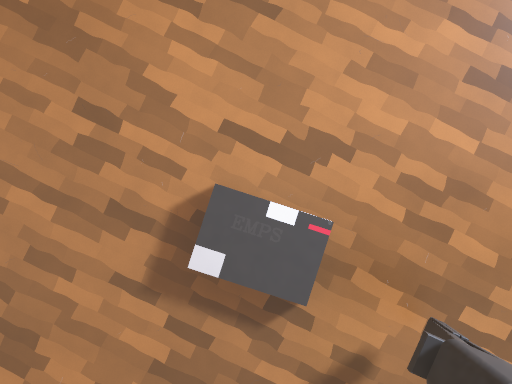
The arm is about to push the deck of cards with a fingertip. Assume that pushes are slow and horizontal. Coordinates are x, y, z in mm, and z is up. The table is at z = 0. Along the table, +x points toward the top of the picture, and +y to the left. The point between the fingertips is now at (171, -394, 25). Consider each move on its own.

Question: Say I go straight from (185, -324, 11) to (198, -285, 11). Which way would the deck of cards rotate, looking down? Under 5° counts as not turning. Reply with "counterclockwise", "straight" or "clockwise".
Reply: clockwise

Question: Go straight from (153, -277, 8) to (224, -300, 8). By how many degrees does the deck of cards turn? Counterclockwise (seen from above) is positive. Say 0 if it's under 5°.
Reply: 35

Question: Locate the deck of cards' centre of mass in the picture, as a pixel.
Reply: (260, 243)
